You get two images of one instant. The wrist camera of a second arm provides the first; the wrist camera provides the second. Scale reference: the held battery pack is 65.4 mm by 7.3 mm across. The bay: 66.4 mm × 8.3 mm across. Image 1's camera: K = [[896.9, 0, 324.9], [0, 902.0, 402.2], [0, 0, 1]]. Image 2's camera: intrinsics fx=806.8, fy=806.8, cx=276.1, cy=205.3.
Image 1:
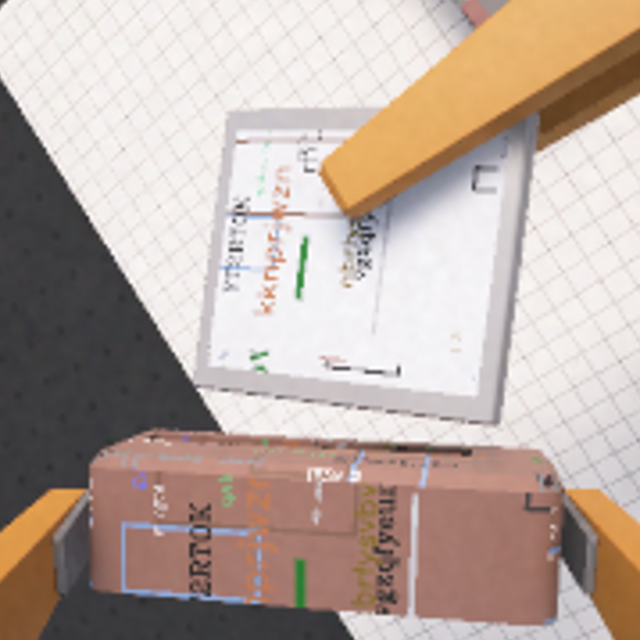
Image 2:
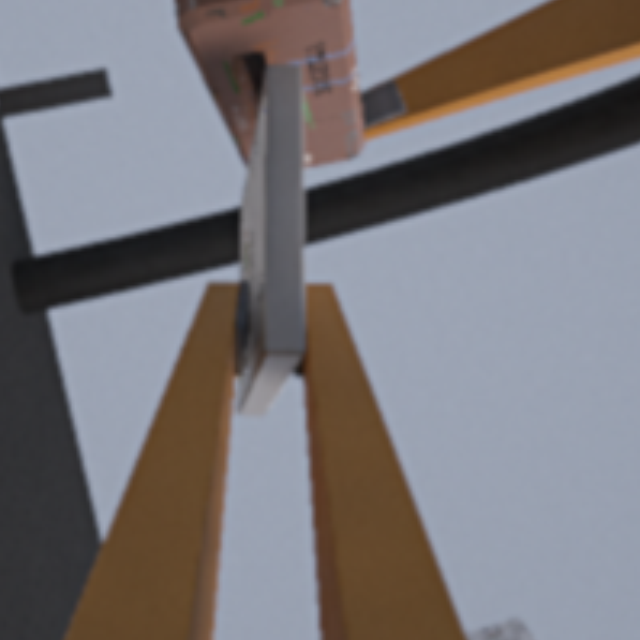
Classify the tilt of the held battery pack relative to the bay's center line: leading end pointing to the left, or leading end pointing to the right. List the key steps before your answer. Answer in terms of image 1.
Leading end at (336, 406)
50 mm back along its center line: (368, 157)
If it were straight, that would be at (343, 148)
The difference has a component of 26.8 px to the right
At about 5.08 px/mm, that's 26.8 / 5.08 = 5.3 mm
Its rear end leans asin(5.3 / 50) = 6° that way, so its leading end points to the left
Final answer: left
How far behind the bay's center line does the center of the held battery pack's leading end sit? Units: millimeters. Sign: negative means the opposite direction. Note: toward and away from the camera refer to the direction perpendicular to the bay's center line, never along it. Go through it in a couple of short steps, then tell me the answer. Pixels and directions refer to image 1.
Image 1: leading end at (336, 406), bay at (306, 444)
Image 2: leading end at (267, 139), bay at (268, 120)
Let g be the gap along the axis, d the offset away from image 1's camera, and s the offset to the right in image 1
s ≈ 6.0 mm
In image 1 it looks 7.6 mm out along the axis: 0.99 g + 0.17 d = 7.6
In image 2 it looks -0.7 mm across the axis (right is positive): -0.97 d - 0.25 s = -0.7
Solving: g = 7.8 mm, d = -0.8 mm
Final answer: -0.8
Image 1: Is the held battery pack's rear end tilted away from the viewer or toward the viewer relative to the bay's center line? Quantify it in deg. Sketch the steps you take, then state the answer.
If it were straight, the held battery pack would be seen about 83° from end-on
It's seen about 90° from end-on
Its rear end leans 90 - 83 = 7° away from the viewer, so its leading end points toward the viewer
Final answer: 7 deg away
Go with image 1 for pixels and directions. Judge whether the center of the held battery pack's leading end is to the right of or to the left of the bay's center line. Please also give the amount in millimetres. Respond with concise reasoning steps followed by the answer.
Leading end at (336, 406), bay at (306, 444)
Gap along the axis ≈ 7.9 mm
Pushed straight in, it lands at (335, 445)
Its miss has a component of 29.7 px to the right
Scale that way ≈ 4.96 px/mm
Offset = 29.7 / 4.96 = 6.0 mm
Final answer: 6.0 mm right
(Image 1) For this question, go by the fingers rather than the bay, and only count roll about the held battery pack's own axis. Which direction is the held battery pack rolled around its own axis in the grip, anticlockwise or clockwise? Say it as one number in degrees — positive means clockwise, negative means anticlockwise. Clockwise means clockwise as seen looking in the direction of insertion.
6
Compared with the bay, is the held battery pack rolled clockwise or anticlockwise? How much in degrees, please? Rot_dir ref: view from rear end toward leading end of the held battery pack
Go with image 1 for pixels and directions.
15 deg clockwise
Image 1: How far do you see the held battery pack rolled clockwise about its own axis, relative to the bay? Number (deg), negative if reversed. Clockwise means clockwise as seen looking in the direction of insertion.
15
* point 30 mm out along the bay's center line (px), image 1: (309, 293)
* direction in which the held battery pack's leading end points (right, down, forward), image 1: [-0.13, 0.99, 0.00]
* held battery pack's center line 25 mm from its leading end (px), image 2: (266, 237)
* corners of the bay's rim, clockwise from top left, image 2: (224, 57), (263, 49), (300, 166), (271, 171)
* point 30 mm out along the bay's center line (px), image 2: (286, 234)
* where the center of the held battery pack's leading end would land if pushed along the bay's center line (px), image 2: (263, 110)
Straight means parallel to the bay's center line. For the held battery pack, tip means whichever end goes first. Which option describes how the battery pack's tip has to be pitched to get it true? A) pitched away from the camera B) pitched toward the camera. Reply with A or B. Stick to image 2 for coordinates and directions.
B
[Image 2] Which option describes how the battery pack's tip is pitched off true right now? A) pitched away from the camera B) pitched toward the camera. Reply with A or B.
A
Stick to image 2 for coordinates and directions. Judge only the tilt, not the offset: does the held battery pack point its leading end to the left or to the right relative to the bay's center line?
right
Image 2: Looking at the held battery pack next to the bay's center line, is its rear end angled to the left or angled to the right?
left
